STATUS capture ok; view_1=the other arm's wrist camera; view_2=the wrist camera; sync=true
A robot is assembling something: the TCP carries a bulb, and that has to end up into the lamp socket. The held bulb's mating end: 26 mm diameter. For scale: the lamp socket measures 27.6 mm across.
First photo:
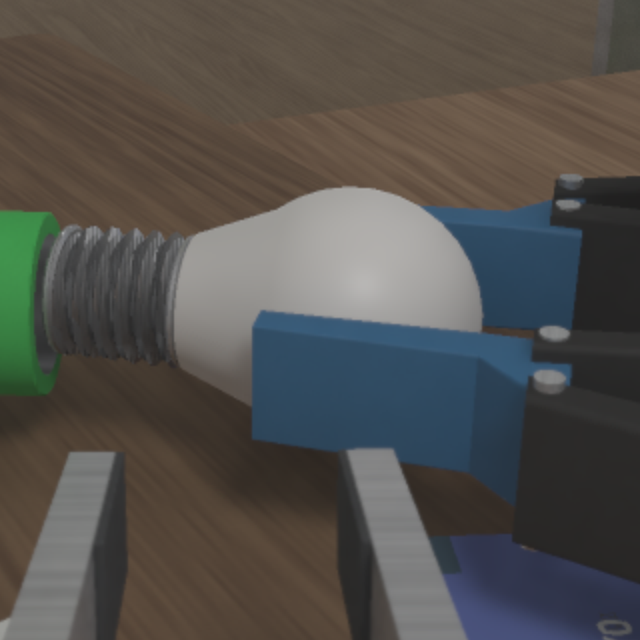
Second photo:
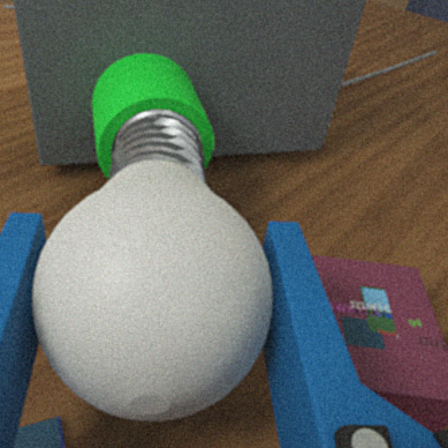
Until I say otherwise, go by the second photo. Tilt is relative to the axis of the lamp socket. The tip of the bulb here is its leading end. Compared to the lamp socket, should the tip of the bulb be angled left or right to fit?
Left.
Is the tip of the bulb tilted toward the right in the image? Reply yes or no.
yes
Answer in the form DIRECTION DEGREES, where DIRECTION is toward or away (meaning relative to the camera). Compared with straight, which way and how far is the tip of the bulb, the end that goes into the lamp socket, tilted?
away 3
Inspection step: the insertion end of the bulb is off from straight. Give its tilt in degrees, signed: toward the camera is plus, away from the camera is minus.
-3°
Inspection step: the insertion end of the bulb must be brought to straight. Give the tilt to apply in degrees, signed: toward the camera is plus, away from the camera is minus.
3°
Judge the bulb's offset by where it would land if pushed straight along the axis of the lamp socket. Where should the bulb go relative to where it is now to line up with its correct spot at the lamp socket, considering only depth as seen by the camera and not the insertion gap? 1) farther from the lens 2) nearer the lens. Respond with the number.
1
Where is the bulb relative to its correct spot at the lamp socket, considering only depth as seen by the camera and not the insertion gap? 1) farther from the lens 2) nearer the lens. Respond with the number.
2
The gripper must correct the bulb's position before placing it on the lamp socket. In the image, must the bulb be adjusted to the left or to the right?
To the left
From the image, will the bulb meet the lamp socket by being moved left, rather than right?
Yes
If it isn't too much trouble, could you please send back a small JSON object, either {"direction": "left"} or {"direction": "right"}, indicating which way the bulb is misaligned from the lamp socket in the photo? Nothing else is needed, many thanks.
{"direction": "right"}
